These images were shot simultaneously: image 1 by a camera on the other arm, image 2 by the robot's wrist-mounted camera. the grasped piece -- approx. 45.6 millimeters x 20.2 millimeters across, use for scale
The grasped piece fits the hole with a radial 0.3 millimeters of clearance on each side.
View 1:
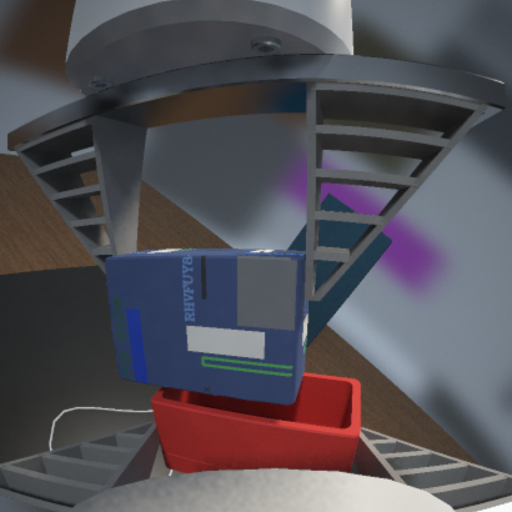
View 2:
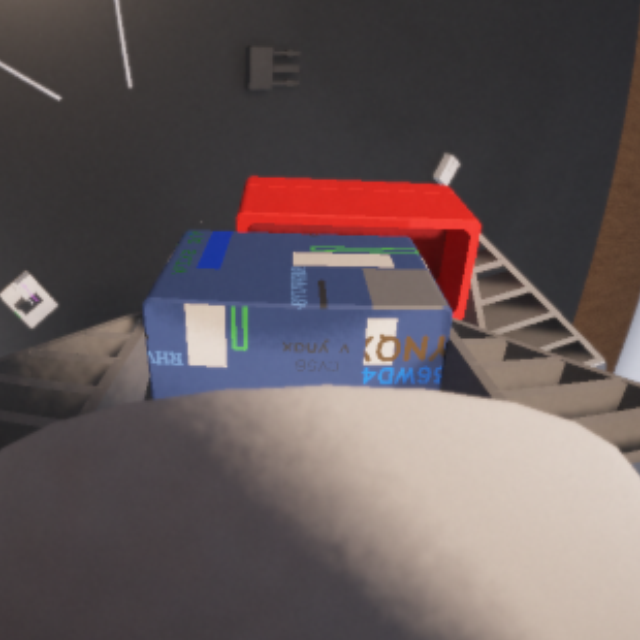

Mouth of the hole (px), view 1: (259, 390)
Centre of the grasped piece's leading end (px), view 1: (211, 374)
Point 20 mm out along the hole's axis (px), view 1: (260, 315)
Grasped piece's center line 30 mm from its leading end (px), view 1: (206, 255)
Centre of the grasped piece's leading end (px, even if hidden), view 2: (296, 280)
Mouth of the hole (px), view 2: (358, 272)
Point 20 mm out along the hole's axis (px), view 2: (371, 325)
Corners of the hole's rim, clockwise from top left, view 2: (246, 222), (472, 229), (455, 315), (245, 312)
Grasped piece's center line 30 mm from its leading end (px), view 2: (296, 361)
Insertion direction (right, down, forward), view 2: [-0.05, -0.33, 0.94]
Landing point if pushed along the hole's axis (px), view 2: (296, 273)
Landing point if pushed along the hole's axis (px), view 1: (212, 384)
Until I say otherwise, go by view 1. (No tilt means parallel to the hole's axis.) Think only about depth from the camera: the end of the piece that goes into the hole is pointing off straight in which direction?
Toward the camera
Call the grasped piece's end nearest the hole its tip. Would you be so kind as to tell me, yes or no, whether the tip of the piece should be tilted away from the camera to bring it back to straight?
Yes
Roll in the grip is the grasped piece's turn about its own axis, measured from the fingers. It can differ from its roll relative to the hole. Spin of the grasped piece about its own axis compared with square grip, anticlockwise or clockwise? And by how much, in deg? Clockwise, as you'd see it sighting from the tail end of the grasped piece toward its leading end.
0°
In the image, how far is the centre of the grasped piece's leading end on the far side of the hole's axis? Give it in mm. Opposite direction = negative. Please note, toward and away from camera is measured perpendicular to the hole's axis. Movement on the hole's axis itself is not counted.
3.8
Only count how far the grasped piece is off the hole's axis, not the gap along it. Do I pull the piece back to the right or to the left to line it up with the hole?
right
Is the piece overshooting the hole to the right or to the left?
left
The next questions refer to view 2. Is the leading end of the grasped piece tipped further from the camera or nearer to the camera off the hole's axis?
Further
